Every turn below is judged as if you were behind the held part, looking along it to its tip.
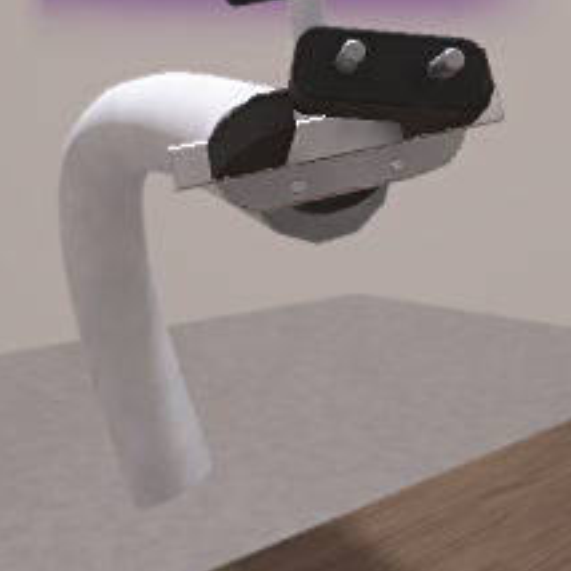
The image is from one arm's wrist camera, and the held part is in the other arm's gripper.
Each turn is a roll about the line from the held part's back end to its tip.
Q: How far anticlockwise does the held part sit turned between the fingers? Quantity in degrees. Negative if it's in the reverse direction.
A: 16

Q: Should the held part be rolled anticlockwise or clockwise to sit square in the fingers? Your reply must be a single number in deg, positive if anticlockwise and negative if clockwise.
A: -16
